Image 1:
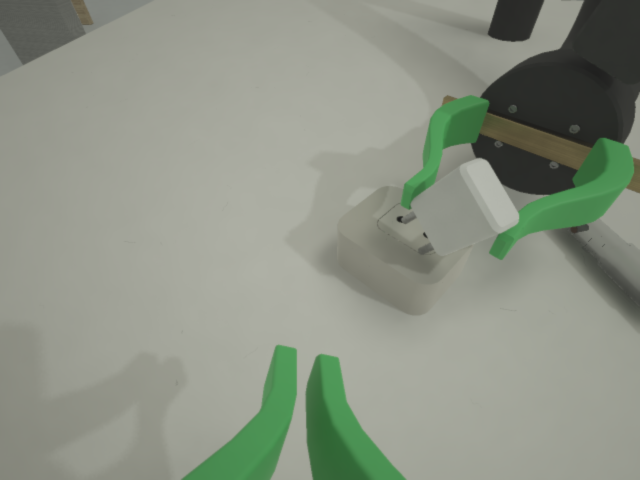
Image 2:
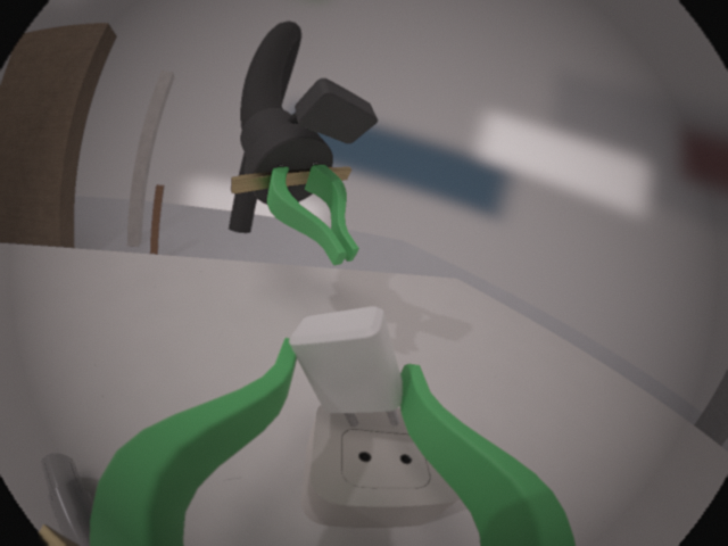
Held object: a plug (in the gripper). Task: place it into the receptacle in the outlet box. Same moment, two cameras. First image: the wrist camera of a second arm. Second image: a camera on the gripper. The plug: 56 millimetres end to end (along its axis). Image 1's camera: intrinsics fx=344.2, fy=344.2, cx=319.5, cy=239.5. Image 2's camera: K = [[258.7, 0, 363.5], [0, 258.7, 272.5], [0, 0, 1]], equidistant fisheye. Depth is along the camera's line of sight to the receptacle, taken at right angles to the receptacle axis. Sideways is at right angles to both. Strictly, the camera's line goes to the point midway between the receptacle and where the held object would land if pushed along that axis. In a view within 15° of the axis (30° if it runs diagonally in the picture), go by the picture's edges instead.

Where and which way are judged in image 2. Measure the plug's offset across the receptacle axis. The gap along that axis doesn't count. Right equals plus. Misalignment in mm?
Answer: -12.4 mm
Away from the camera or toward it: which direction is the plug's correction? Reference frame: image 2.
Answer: Toward the camera.
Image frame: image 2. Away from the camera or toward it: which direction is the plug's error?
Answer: Away from the camera.
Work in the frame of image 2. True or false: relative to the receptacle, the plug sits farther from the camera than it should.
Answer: True
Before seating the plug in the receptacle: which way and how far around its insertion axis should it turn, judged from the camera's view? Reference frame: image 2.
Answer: counterclockwise 14°
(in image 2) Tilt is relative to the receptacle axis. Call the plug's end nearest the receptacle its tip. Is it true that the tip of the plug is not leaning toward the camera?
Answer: Yes
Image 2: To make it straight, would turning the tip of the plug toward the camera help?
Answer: Yes
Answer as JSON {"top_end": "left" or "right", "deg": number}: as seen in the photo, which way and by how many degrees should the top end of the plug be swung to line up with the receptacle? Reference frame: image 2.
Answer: {"top_end": "right", "deg": 27}
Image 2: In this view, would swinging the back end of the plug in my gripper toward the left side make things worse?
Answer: Yes
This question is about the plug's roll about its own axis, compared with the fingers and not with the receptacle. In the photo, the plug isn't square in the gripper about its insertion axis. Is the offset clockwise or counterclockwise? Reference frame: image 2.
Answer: Clockwise
